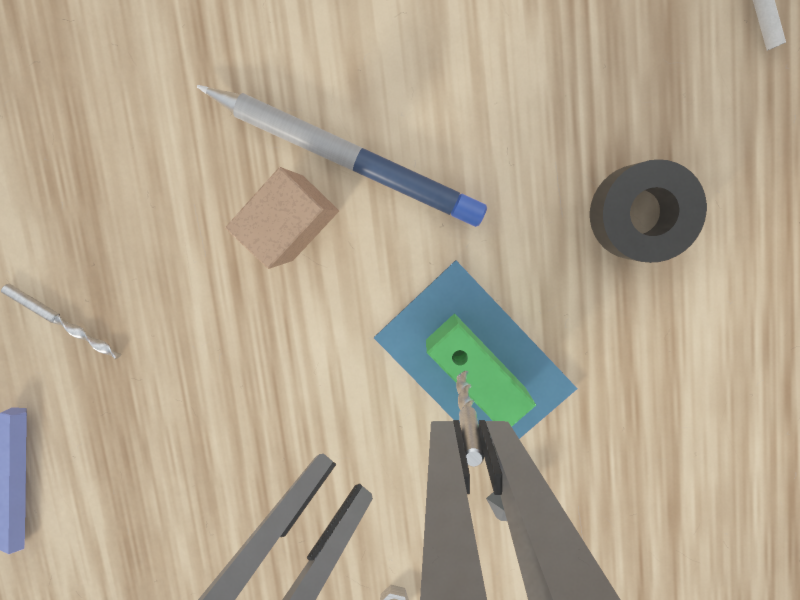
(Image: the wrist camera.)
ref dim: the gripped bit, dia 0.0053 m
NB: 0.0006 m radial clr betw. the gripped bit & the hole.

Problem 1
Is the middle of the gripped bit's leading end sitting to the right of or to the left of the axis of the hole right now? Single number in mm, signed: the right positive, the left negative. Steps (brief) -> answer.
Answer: Leading end at [462, 375], hole at [459, 357]
Gap along the axis ≈ 20.9 mm
Pushed straight in, it lands at [458, 360]
Its miss has a component of 2.1 px to the left
Scale that way ≈ 2.45 px/mm
Offset = 2.1 / 2.45 = 0.9 mm
Answer: -0.9
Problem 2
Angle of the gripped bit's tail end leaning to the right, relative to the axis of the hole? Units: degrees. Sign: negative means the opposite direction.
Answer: -3
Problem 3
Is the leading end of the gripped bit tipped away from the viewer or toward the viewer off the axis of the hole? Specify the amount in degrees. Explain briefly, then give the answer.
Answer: Leading end at [462, 375]
50 mm back along its center line: [471, 439]
If it were straight, that would be at [477, 427]
The difference has a component of 10.3 px away from the viewer
At about 3.43 px/mm, that's 10.3 / 3.43 = 3.0 mm
Its tail end leans asin(3.0 / 50) = 3° that way, so its leading end points toward the viewer
Answer: Toward, 3°
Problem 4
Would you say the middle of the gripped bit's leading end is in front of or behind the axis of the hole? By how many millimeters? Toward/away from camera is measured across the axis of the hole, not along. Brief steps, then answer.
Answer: Leading end at [462, 375], hole at [459, 357]
Gap along the axis ≈ 20.9 mm
Pushed straight in, it lands at [458, 360]
Its miss has a component of 2.0 px away from the viewer
Scale that way ≈ 2.37 px/mm
Offset = 2.0 / 2.37 = 0.8 mm
Answer: Behind, 0.8 mm
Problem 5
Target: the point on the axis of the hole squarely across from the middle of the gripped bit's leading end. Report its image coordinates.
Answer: [464, 372]
